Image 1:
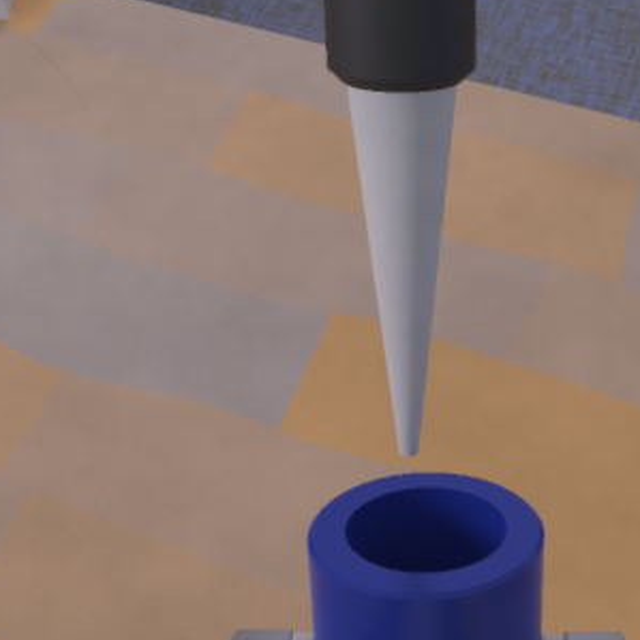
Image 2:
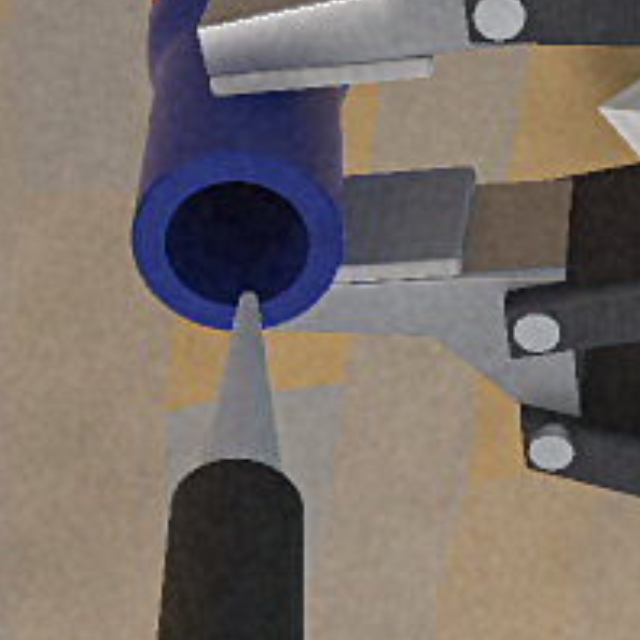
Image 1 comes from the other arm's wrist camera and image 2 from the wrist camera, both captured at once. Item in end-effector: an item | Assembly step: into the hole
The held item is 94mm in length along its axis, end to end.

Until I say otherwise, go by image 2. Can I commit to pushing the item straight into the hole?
Yes. It's lined up and straight, so push it straight in.
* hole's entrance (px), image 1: (426, 527)
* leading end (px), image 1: (408, 452)
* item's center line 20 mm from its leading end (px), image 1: (404, 215)
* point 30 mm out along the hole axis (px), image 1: (419, 183)
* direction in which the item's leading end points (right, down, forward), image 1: [-0.01, 0.90, 0.44]
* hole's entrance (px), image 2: (236, 245)
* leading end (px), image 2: (248, 299)
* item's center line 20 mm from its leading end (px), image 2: (241, 428)
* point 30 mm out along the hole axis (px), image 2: (223, 435)
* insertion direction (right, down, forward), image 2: [0.04, -0.59, 0.81]
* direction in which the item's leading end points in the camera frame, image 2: [0.03, -0.58, 0.81]
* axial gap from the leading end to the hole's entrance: 8 mm
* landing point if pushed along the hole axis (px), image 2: (251, 254)
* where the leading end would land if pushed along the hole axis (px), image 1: (411, 535)
